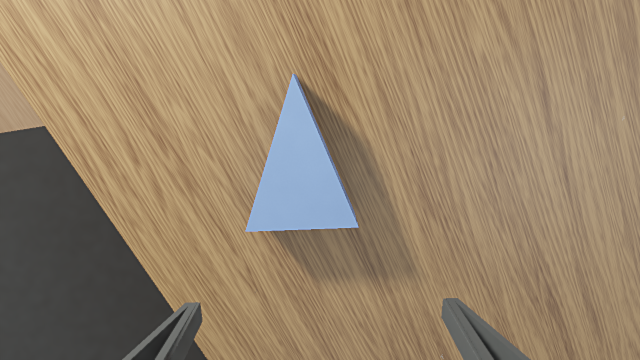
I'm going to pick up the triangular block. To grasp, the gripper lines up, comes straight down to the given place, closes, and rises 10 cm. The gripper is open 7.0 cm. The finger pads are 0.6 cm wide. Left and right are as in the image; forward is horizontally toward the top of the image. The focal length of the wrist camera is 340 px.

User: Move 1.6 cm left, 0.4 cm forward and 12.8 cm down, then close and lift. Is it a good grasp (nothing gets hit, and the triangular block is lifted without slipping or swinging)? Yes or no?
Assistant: Yes

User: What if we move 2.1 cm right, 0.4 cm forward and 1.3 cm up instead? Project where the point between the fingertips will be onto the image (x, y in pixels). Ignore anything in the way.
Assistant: (404, 327)

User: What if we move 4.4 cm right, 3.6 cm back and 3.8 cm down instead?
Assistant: (424, 325)

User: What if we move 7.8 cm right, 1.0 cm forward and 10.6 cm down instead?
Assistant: (454, 177)

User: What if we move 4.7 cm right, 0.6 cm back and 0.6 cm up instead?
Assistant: (488, 341)
